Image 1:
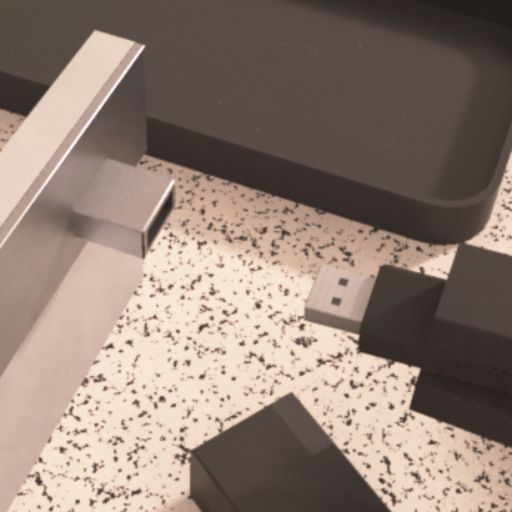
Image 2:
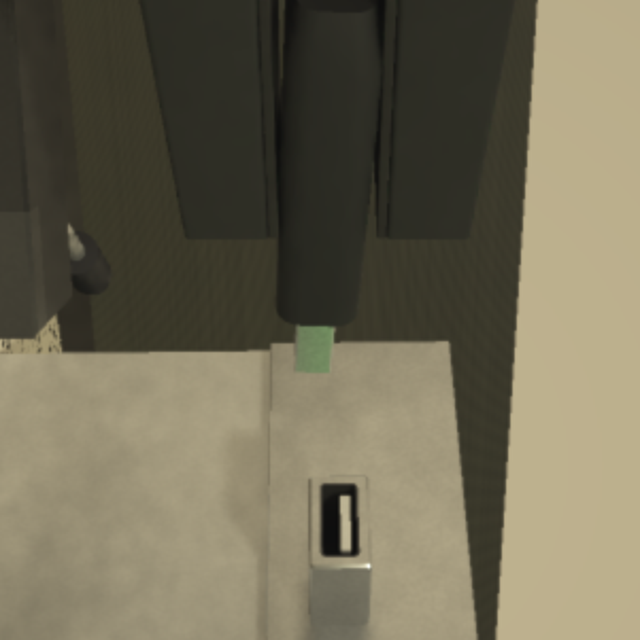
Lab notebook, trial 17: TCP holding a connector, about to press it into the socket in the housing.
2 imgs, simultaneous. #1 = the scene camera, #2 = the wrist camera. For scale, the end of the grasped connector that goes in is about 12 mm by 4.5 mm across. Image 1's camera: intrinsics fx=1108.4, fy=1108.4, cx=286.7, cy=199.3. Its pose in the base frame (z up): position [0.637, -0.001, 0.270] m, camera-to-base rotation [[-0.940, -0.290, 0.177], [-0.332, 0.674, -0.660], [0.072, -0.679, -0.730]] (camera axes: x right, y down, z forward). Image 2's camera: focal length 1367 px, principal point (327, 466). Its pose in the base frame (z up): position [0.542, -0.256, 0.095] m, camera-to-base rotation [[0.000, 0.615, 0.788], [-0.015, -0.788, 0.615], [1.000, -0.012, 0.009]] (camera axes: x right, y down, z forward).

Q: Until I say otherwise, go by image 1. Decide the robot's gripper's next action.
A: Tilt the connector's tail end 3° down in the image, pivoting on its tip. Move the connector 4.7 mm up in the image and 0.7 mm toward the camera. Then slide it straight in.
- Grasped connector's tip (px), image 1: (311, 291)
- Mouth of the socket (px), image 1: (160, 219)
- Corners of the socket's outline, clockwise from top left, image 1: (172, 190), (172, 206), (147, 247), (147, 232)
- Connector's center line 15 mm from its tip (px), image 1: (384, 310)
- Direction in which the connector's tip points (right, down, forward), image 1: [-0.95, -0.23, 0.19]
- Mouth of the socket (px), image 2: (339, 519)
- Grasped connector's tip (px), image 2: (312, 337)
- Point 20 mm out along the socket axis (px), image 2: (340, 431)
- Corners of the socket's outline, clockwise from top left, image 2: (321, 485), (355, 484), (357, 555), (322, 555)
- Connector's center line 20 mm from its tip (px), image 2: (320, 220)
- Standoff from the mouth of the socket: 34.7 mm
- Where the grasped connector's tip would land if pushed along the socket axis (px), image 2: (314, 501)
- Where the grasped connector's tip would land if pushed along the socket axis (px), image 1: (154, 240)
